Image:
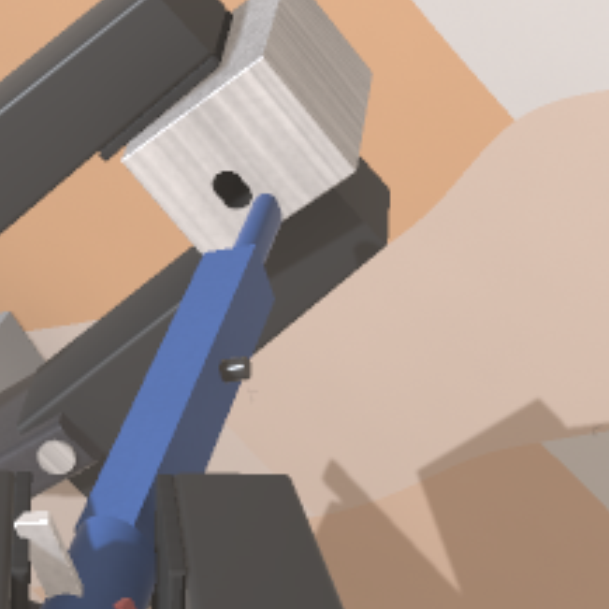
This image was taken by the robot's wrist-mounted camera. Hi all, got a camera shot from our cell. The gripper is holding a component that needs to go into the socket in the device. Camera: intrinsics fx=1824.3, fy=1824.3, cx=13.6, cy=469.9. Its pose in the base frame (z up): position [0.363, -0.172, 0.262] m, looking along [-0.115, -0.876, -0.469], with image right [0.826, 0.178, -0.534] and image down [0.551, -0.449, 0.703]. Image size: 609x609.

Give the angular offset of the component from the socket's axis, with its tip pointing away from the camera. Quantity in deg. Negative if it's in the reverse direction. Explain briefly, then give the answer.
Tip at x=268, y=209
50 mm back along its center line: x=133, y=517
If it were straight, that would be at x=200, y=482
The difference has a component of 55.7 px farther from the camera
At about 10.09 px/mm, that's 55.7 / 10.09 = 5.5 mm
Its rear end leans asin(5.5 / 50) = 6° that way, so its tip points closer to the camera
Answer: -6
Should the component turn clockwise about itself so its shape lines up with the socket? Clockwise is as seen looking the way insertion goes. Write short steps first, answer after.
Across its tip, its midline runs from x=257, y=211 to x=280, y=207
Matched to the socket, that would run from x=259, y=215 to x=278, y=203
So it's rolled about 22° clockwise
Answer: No
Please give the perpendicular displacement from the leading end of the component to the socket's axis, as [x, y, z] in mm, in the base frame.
[-3.6, -1.8, 1.7]
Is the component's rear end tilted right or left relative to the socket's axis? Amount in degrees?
Left, 5°
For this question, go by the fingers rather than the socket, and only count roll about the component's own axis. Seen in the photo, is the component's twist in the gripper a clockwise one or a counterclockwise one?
It's a counterclockwise twist.
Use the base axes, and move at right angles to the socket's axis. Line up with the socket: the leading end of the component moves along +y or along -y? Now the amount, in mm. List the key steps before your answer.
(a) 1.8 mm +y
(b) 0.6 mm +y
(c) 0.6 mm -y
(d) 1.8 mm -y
Move right ≈ -4.1 mm, along [0.95, 0.13, -0.29]
Move farther from the camera ≈ 1.4 mm, along [0.24, -0.90, 0.37]
y: -4.1 × 0.13 + 1.4 × -0.9 = -1.8 mm
Answer: d
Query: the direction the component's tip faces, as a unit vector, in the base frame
[-0.15, -0.31, -0.94]
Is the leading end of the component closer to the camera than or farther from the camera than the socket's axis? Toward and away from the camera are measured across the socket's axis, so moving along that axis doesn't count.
Closer
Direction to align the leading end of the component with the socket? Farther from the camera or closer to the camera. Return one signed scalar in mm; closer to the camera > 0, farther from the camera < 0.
-1.4
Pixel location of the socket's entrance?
x=232, y=190
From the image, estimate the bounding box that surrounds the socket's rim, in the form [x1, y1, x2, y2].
[213, 171, 251, 208]
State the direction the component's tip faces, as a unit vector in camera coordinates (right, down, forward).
[0.32, -0.61, 0.73]
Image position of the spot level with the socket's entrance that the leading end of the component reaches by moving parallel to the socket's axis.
x=274, y=188
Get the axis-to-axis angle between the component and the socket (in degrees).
8°
